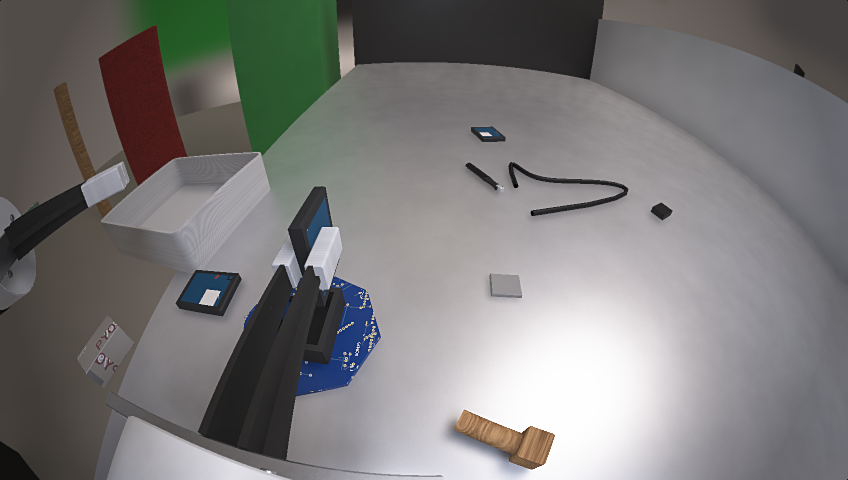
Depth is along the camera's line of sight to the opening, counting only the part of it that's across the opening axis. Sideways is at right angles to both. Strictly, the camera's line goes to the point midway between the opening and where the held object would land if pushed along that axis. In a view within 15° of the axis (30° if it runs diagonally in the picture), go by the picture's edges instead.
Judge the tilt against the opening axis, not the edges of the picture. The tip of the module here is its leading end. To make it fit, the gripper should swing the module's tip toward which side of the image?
Right
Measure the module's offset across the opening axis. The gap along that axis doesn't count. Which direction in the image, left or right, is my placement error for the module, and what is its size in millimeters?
Right, 10.7 mm
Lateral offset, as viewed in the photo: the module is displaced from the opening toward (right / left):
Right
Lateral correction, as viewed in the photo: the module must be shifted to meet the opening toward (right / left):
Left
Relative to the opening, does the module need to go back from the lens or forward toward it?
Forward toward the lens, 6.8 mm.
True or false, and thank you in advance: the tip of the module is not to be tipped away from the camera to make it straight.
False
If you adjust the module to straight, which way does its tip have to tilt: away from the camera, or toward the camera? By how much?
Away from the camera, 3 degrees
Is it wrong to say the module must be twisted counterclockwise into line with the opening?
Yes
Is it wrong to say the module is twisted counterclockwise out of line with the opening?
No
